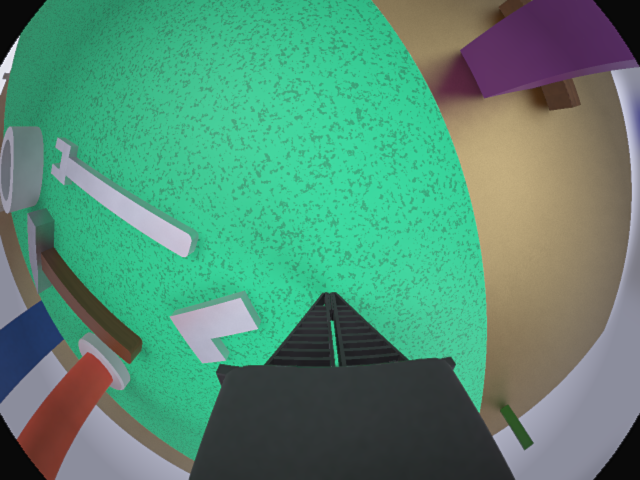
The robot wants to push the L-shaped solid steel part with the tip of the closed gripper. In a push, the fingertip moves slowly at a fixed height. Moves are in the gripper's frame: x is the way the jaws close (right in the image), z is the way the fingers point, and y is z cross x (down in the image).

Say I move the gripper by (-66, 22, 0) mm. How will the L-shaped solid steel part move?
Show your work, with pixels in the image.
The push goes from (329, 297) to (236, 320).
In the image, it goes mostly left.
The center of mass is at (211, 327).
The push's line passes through the center of mass.
Pushing left, through the center of mass, slides it with almost no turn.
Answer: It slides along with almost no turn.

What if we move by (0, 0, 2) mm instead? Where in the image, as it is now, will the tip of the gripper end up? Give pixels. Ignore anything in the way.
(329, 296)

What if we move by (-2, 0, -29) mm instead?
(328, 324)

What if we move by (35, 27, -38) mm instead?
(389, 364)
